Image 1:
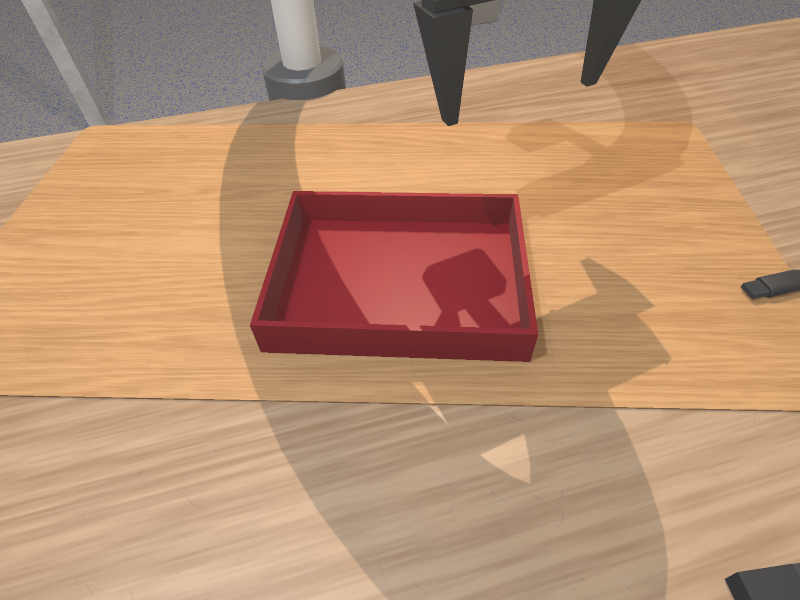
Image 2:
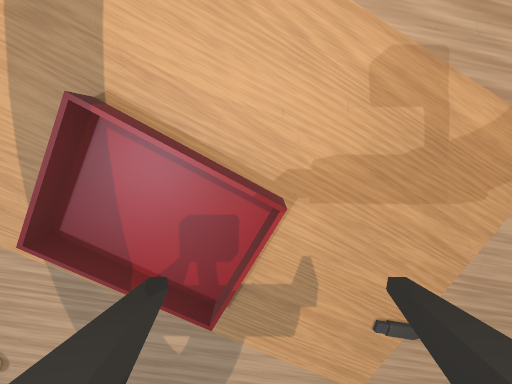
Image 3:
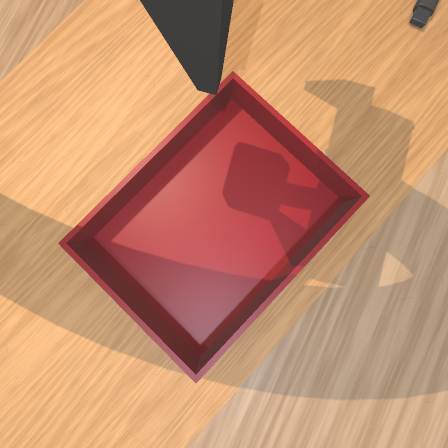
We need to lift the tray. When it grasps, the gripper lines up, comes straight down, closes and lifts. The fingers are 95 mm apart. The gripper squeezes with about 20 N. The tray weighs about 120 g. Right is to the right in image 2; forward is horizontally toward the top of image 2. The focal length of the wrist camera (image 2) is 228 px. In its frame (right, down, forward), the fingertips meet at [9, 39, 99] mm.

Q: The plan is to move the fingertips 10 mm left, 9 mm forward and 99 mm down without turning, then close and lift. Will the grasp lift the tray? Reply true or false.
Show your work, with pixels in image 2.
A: Open fingertips: [198, 197] and [311, 197]
Their height above the table: 10 mm
Way in: clear.
The fingers overlap it by 19 mm from their tips.
Width at the pads: 25 mm
Once gripped, the pads press on it about 15° from head-on.
Weight: about 120 g
Center of mass: [159, 218], 99 mm horizontally from the middle of where it's gripped
The pads can hold that.
Answer: true

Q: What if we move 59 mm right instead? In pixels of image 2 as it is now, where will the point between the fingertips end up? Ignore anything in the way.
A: [414, 282]
